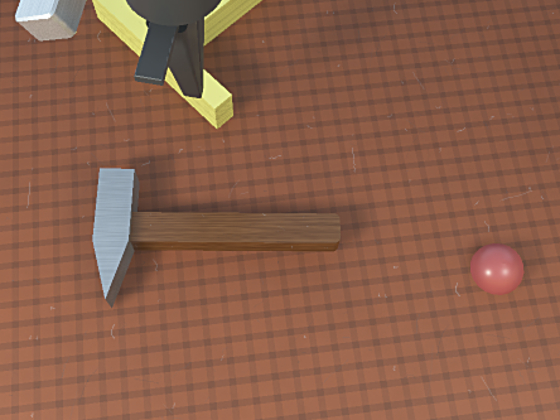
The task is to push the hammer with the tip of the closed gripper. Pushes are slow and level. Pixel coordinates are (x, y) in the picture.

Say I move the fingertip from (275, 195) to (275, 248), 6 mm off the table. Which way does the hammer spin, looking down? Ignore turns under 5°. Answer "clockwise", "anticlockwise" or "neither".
clockwise

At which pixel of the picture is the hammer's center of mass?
(126, 225)
